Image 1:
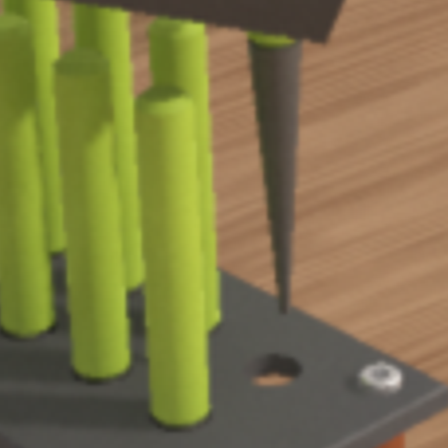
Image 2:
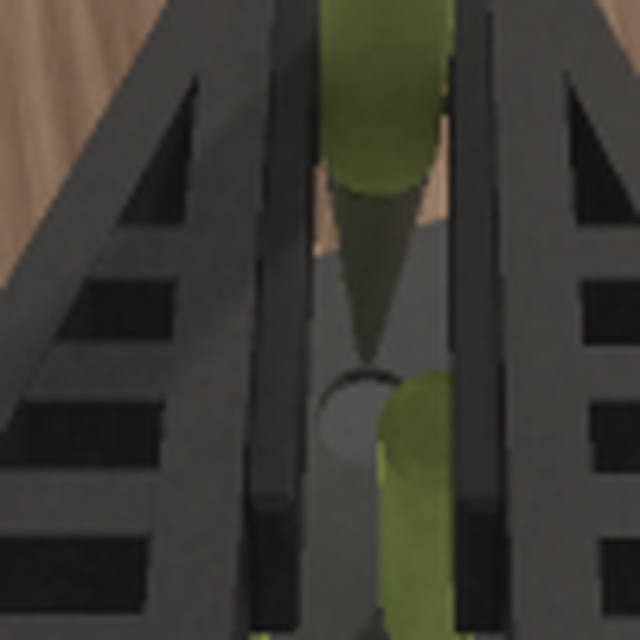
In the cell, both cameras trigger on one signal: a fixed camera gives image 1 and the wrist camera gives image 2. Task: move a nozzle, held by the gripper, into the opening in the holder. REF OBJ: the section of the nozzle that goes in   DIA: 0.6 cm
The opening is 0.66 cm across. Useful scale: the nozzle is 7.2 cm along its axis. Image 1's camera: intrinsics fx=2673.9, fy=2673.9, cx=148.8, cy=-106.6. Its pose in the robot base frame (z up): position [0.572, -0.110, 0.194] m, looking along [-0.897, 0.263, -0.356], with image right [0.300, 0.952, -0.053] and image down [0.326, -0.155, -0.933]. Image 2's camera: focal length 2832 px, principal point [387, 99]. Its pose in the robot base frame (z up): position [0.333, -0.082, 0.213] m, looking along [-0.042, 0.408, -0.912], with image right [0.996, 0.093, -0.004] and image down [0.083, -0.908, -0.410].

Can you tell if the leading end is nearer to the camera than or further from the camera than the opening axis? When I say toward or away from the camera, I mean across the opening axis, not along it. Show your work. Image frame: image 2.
Image 2: leading end at [366, 354], opening at [368, 416]
Image 1: leading end at [284, 311], opening at [272, 369]
Let g be the gap along the axis, d the offset away from image 2's camera, and s the offset to the right in image 2
s ≈ 0.0 mm
In image 2 it looks 3.8 mm out along the axis: 0.31 g + 0.95 d = 3.8
In image 1 it looks 6.3 mm out along the axis: 0.86 g + 0.23 d - 0.46 s = 6.3
Solving: g = 6.9 mm, d = 1.8 mm
=> Further
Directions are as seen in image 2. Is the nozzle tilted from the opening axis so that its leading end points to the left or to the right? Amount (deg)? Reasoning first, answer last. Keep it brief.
Leading end at [366, 354]
30 mm back along its center line: [377, 173]
If it were straight, that would be at [360, 168]
The difference has a component of 16.6 px to the right
At about 18.93 px/mm, that's 16.6 / 18.93 = 0.9 mm
Its back end leans asin(0.9 / 30) = 2° that way, so its leading end points to the left
=> Left, 2 degrees
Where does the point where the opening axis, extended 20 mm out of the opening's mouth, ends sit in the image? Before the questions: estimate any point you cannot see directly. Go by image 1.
[265, 210]
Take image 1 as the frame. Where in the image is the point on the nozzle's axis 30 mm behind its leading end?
[275, 69]
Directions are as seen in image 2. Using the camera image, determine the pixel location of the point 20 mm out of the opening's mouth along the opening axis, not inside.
[364, 310]
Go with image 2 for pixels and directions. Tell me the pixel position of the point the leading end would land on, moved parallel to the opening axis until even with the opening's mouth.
[367, 389]
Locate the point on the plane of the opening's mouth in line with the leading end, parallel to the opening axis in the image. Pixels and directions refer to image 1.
[286, 365]
